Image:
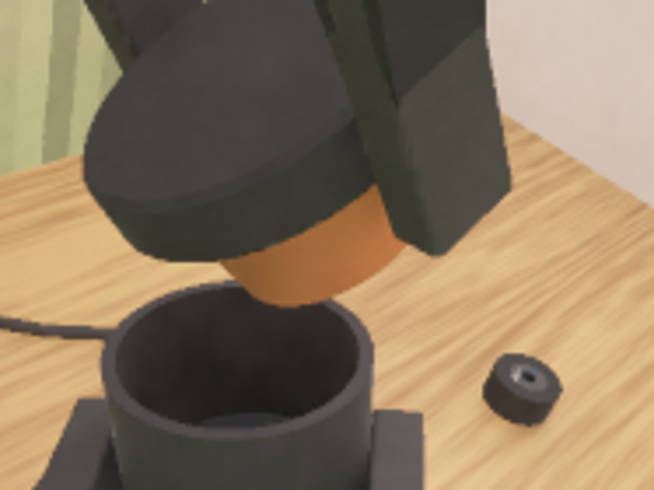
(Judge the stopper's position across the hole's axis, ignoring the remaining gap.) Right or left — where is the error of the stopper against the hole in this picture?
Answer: Right
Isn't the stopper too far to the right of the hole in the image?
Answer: Yes
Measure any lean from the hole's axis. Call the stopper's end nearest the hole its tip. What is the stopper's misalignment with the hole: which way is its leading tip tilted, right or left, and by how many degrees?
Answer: Right, 25.7 degrees
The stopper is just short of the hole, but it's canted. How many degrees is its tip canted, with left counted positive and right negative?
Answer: -25.7°
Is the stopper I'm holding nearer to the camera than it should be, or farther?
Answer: It's farther than it should be.
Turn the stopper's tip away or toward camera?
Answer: toward
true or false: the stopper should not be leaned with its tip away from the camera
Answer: true
